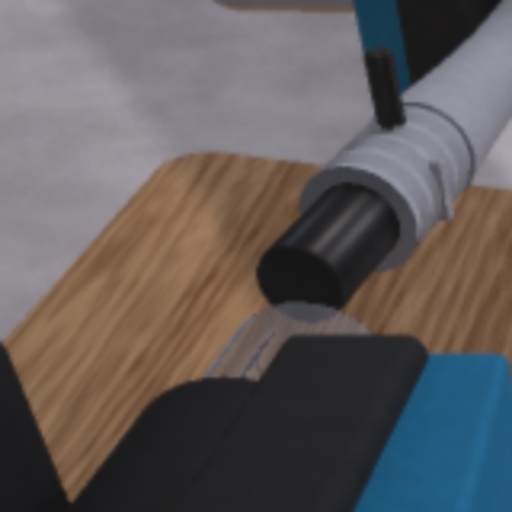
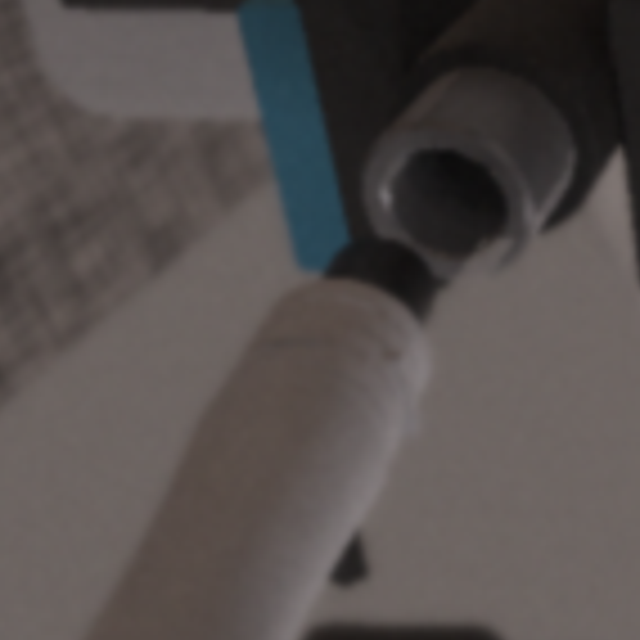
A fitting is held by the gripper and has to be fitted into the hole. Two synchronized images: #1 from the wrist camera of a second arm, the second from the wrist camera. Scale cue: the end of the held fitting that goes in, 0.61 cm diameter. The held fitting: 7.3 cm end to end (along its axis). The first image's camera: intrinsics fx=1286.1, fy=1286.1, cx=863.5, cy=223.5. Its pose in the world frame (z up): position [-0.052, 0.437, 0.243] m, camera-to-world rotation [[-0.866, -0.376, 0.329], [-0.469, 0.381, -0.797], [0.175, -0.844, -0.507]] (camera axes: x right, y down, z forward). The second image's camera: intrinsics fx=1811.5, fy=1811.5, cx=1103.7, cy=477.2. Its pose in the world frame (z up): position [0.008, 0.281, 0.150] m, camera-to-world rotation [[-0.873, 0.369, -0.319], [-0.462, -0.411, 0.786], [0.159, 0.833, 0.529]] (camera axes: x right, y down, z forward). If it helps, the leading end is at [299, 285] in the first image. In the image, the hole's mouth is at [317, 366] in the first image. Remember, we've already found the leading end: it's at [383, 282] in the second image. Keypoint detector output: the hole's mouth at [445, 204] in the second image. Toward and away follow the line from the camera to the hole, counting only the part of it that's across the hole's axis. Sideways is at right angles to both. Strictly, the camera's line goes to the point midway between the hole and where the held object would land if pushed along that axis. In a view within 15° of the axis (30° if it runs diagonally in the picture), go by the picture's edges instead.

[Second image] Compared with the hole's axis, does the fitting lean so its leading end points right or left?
Left
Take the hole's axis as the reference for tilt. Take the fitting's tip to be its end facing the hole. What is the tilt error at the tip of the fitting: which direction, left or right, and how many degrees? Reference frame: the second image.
Left, 5°
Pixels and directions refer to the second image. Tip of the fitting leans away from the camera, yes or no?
Yes
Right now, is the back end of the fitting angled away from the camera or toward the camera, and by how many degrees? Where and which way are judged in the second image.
Toward the camera, 5 degrees
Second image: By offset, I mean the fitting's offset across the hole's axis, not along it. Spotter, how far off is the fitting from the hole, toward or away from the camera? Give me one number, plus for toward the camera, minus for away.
-3.7 mm
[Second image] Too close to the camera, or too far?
Too far.
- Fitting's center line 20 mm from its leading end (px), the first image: [423, 149]
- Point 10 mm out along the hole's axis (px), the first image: [369, 281]
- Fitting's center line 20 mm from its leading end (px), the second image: [289, 458]
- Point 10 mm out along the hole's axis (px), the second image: [388, 276]
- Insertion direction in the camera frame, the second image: [0.01, -0.53, 0.85]
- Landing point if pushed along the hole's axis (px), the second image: [412, 246]
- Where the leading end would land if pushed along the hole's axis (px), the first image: [267, 330]
